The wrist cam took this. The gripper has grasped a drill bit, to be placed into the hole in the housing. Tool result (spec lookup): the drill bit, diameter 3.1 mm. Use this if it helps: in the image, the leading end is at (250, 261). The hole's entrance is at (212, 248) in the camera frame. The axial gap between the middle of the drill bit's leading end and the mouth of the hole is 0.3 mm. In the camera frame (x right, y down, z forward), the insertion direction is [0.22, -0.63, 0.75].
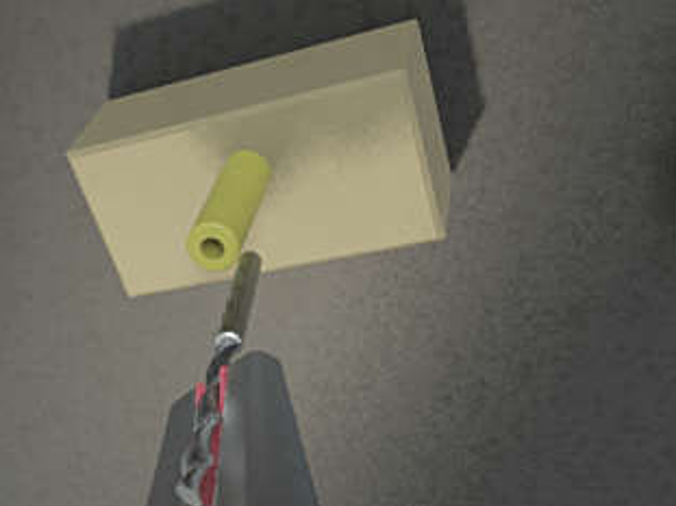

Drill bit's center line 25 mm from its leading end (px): (226, 352)
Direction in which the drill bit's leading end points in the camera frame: [0.13, -0.55, 0.82]
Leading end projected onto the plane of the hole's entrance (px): (250, 259)
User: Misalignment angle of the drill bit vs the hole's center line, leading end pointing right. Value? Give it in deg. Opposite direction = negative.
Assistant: -3
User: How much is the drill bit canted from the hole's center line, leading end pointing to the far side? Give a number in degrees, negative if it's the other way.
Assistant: 7
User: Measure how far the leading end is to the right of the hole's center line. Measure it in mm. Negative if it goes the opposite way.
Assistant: 5.3
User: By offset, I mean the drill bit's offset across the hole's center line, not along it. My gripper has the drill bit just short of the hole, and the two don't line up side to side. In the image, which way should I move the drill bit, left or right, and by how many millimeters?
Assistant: Left, 5.3 mm
